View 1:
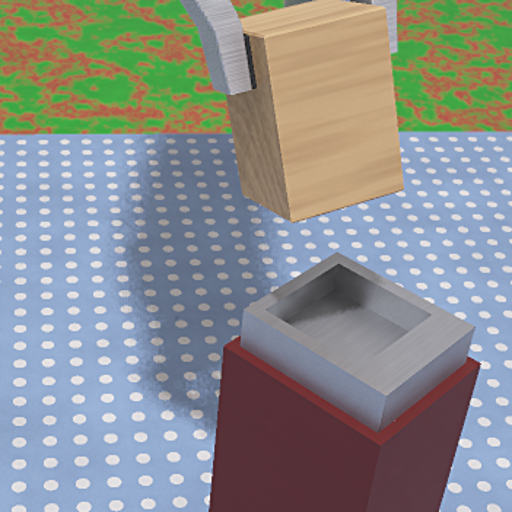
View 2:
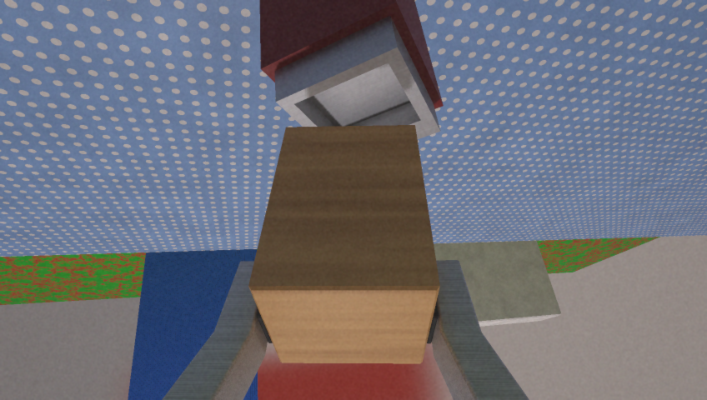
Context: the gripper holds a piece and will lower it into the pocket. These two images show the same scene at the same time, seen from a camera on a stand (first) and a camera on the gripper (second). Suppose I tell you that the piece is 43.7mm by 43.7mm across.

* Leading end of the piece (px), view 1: [320, 193]
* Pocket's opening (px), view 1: [349, 312]
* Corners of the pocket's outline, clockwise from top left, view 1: [264, 309], [338, 263], [432, 314], [360, 367]
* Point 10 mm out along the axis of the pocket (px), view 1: [352, 290]
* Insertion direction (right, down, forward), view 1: [-0.06, 0.77, 0.64]
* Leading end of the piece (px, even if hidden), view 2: [352, 172]
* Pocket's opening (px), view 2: [361, 112]
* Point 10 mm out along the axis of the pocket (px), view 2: [364, 130]
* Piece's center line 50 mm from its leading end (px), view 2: [348, 288]
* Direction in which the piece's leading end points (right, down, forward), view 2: [0.02, -0.72, 0.70]
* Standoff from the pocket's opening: 0.0422 m
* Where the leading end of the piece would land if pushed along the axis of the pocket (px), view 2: [341, 86]
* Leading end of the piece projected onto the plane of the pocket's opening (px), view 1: [306, 287]
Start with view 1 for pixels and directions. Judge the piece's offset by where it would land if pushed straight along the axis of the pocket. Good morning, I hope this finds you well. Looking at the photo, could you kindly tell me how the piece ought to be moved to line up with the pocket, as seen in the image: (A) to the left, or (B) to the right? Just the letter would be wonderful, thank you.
B
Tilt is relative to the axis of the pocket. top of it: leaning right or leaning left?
left
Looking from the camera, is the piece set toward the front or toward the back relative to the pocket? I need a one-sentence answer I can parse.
It is set toward the back.
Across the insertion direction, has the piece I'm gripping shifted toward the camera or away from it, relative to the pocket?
It has shifted away from the camera.
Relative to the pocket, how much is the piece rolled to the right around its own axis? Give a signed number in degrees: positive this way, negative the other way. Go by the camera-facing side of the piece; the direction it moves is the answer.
-25.0
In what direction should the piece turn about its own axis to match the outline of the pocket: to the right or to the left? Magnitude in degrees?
Right, 25.0°
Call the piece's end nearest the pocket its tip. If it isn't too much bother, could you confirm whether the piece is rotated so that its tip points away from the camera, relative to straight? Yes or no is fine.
No
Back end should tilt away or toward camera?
toward
